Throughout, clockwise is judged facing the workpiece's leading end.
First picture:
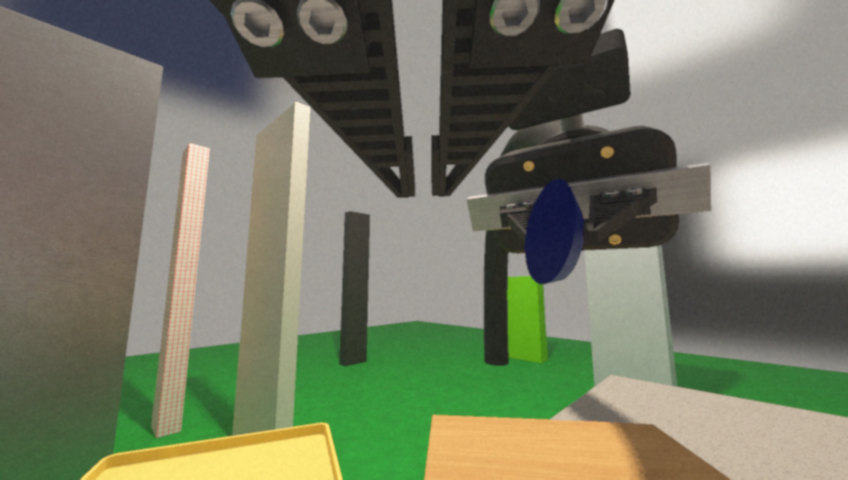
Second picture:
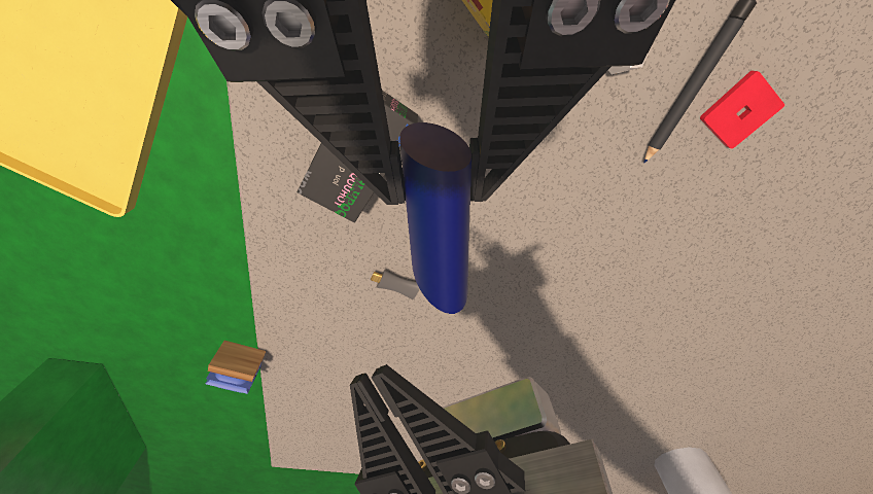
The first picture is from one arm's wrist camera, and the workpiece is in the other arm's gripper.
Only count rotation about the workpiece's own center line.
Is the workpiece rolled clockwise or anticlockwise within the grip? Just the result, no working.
clockwise
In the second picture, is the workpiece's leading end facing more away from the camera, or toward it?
away
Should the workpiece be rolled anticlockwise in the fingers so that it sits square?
yes
